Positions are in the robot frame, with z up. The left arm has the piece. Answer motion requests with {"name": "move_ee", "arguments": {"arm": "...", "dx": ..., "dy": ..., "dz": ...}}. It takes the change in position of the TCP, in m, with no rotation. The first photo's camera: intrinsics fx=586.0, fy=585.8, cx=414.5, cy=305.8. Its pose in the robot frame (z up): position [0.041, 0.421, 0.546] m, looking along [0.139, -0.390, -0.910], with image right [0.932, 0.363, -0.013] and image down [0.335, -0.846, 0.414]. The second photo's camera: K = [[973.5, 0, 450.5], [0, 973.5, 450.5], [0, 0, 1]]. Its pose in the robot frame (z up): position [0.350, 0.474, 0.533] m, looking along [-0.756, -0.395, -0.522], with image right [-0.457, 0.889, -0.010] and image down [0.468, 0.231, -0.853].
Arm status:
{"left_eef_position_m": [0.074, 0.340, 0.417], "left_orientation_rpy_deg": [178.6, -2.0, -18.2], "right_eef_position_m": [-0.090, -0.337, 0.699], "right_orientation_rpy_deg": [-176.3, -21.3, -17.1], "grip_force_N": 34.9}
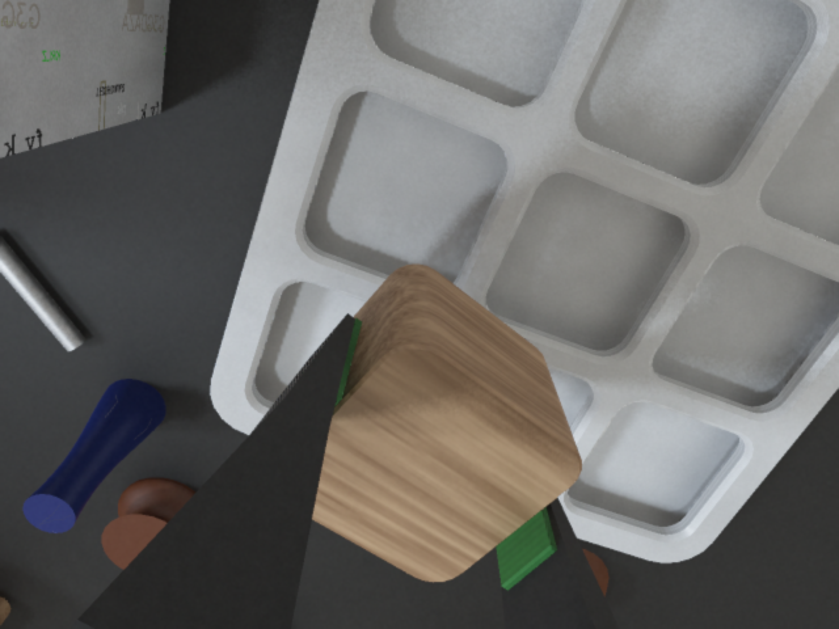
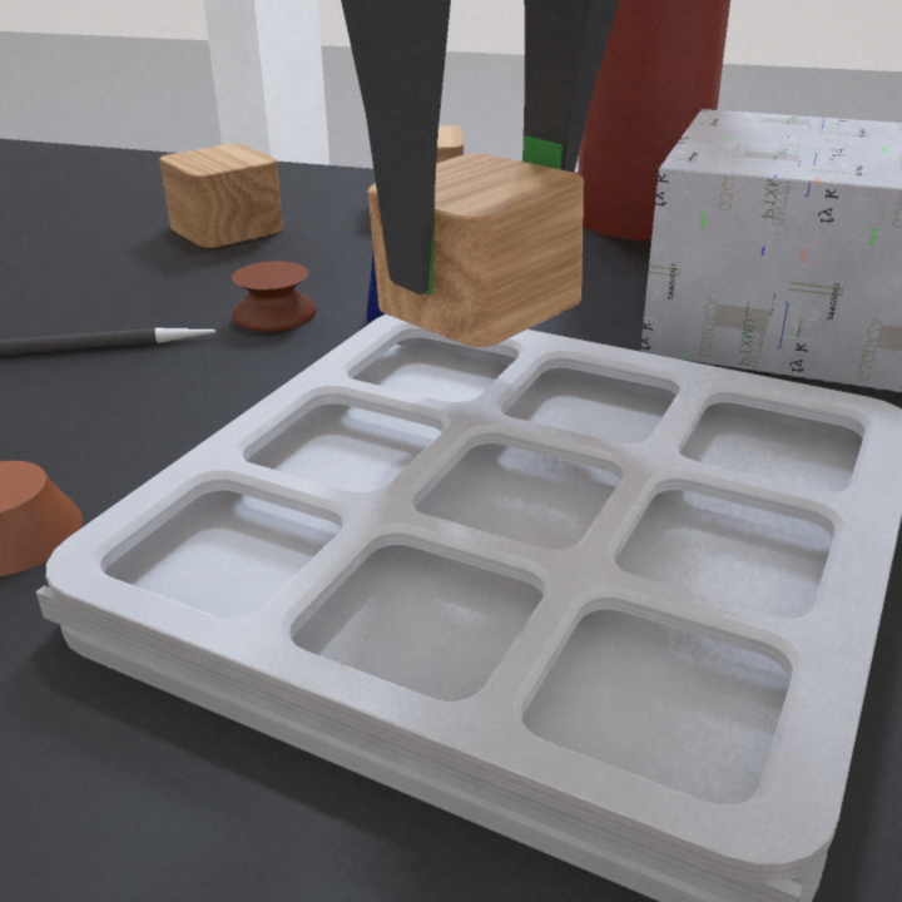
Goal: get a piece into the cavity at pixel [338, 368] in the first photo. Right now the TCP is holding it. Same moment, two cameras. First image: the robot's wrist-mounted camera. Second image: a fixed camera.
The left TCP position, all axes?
[0.074, 0.340, 0.417]
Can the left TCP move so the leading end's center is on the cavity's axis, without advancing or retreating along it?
{"name": "move_ee", "arguments": {"arm": "left", "dx": -0.021, "dy": -0.029, "dz": 0.000}}
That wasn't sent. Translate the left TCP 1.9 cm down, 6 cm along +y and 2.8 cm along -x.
{"name": "move_ee", "arguments": {"arm": "left", "dx": -0.028, "dy": 0.060, "dz": -0.019}}
